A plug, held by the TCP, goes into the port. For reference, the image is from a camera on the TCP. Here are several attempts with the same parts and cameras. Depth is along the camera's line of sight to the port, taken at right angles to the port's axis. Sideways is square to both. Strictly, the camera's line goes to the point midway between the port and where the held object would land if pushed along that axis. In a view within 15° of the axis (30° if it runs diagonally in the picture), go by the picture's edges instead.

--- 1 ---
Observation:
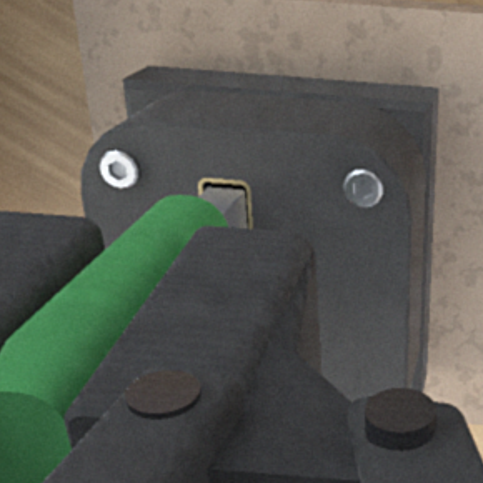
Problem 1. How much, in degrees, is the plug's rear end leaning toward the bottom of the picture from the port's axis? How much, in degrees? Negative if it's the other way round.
0

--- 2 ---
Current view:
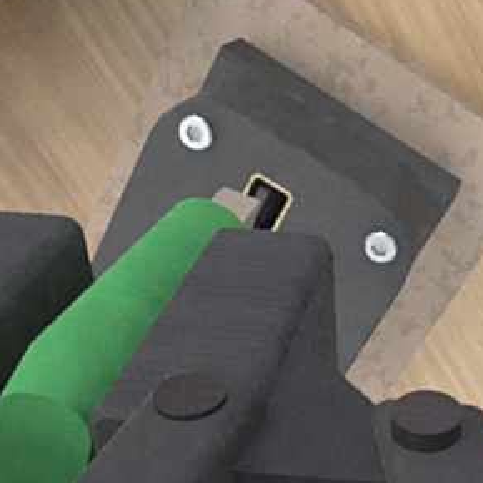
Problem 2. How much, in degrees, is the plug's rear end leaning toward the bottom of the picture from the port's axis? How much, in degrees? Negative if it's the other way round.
2

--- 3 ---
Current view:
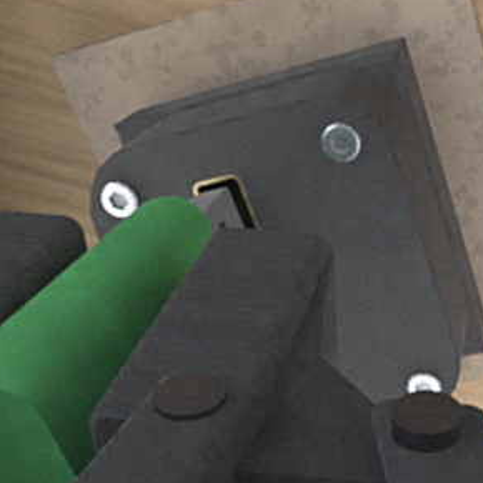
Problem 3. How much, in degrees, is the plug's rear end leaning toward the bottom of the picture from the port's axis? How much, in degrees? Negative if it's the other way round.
0

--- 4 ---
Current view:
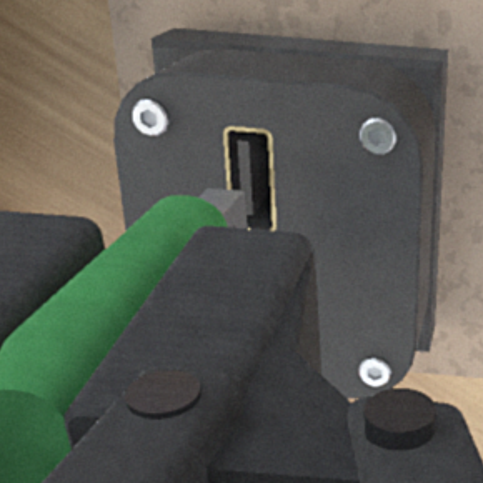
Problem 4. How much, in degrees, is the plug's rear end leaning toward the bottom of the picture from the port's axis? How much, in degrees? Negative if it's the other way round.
0

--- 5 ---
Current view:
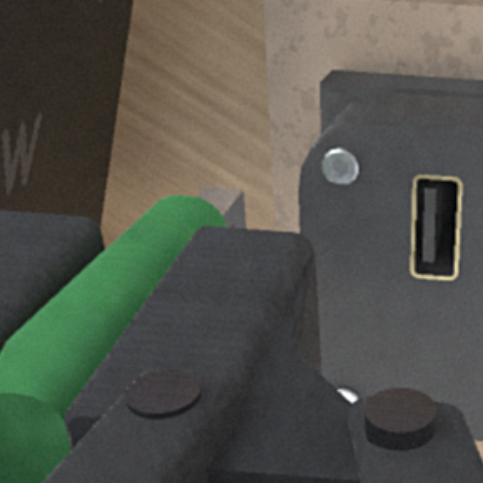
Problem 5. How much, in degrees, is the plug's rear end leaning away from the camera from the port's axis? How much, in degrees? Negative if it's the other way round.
1

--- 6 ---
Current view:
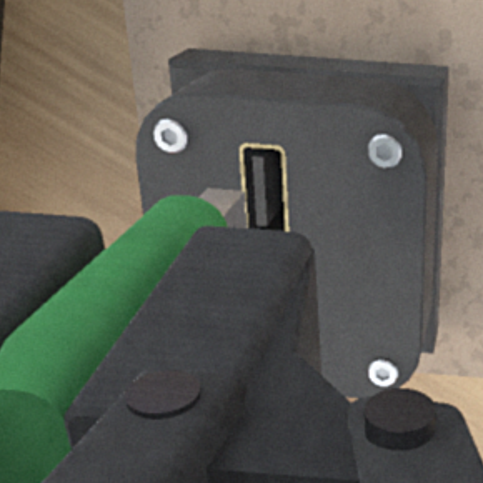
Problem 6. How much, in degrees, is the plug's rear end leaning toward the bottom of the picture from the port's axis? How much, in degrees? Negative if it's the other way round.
0

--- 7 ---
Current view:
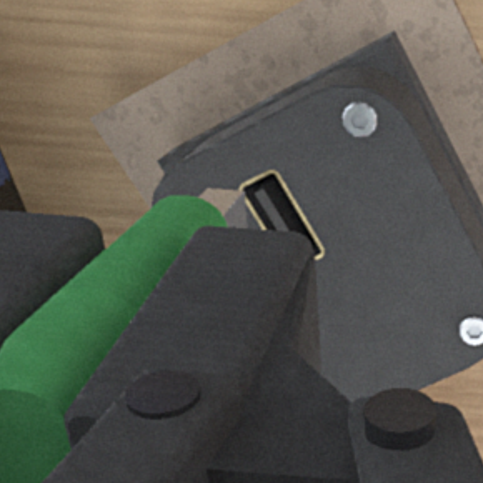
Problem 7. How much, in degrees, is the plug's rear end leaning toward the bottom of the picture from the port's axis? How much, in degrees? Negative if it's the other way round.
3

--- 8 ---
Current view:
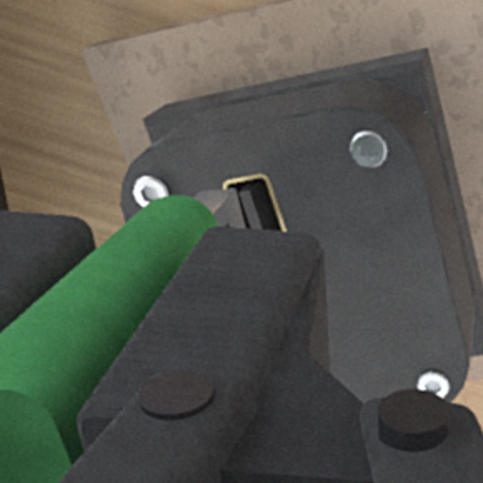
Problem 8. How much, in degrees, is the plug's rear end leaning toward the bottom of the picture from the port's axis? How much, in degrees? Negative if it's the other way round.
0
